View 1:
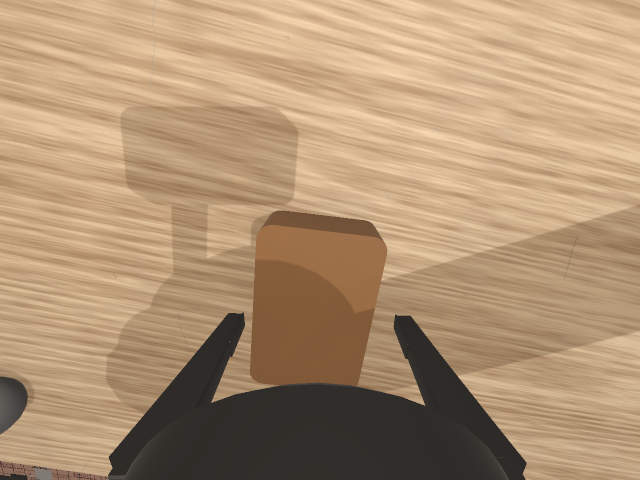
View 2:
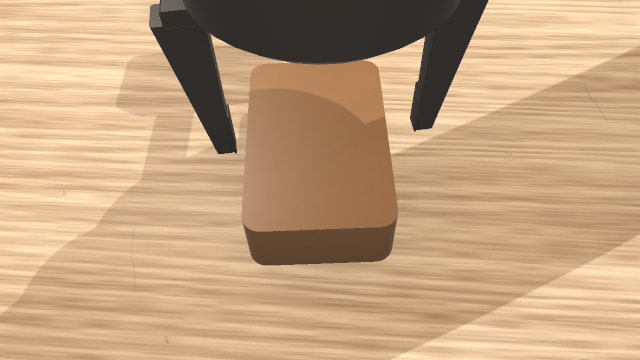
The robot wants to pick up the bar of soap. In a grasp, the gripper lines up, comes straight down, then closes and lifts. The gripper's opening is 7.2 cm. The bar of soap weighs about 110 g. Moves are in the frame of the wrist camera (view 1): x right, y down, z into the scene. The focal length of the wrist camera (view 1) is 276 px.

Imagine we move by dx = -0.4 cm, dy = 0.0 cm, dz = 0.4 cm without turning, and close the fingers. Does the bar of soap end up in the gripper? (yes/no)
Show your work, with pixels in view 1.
Open fingertips: (239, 315) and (384, 317)
Their height above the table: 2.3 cm
Way in: clear.
The fingers overlap it by 0.3 cm from their tips.
Width at the pads: 5.8 cm
Once gripped, the pads press on it about 5° from head-on.
Weight: about 110 g
Center of mass: (313, 303), 0.1 cm horizontally from the middle of where it's gripped
The pads can hold that.
Answer: yes
